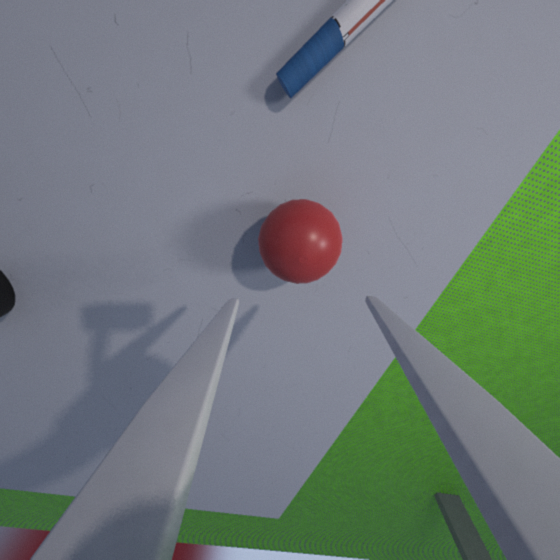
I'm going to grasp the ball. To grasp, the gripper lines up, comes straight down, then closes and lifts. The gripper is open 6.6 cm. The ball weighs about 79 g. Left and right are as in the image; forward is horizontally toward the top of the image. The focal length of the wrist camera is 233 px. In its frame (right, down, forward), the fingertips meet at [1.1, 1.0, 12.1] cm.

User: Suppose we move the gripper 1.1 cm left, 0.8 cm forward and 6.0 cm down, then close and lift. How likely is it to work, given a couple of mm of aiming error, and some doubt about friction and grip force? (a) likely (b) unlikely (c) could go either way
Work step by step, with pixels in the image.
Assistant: Open fingertips: [235, 245] and [326, 244]
Their height above the table: 4.1 cm
Way in: a finger hits the ball at [330, 253].
Answer: b

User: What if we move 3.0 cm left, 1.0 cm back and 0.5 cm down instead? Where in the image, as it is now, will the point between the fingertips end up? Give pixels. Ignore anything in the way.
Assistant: [246, 309]

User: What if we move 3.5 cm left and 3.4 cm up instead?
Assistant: [220, 347]
